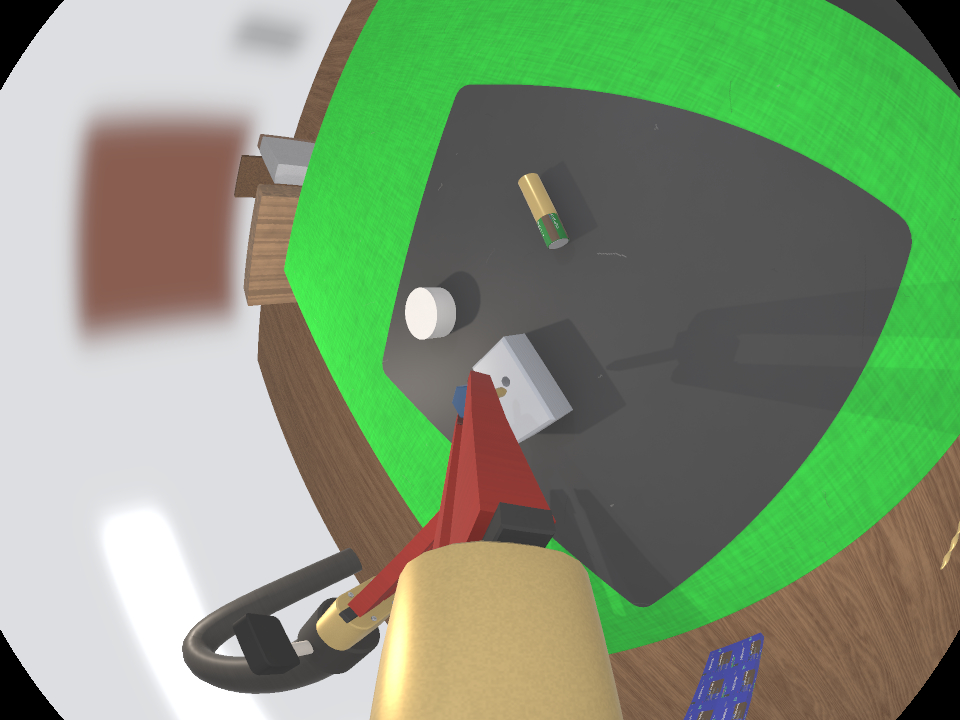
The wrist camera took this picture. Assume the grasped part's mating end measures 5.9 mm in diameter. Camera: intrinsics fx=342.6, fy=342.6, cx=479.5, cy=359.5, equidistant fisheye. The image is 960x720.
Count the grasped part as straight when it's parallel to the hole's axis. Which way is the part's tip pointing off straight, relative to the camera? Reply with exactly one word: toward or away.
away

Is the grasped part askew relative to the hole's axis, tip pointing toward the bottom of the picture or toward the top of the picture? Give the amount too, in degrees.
down, 1°

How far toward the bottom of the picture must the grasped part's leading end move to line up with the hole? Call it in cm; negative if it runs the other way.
-0.5

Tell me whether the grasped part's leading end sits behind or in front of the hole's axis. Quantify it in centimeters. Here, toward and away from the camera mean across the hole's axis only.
in front, 0.5 cm

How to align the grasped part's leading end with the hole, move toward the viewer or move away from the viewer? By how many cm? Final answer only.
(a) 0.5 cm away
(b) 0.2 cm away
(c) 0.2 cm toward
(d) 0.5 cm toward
a

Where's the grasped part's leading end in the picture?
[505, 390]

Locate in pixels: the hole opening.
[505, 381]

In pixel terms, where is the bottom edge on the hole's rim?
[507, 386]

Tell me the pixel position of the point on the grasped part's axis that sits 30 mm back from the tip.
[471, 400]

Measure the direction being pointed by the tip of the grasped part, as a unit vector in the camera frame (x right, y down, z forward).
[0.64, -0.10, 0.76]

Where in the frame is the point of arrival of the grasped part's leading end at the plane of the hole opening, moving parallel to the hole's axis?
[514, 387]

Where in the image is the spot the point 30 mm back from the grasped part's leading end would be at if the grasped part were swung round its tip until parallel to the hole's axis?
[470, 402]
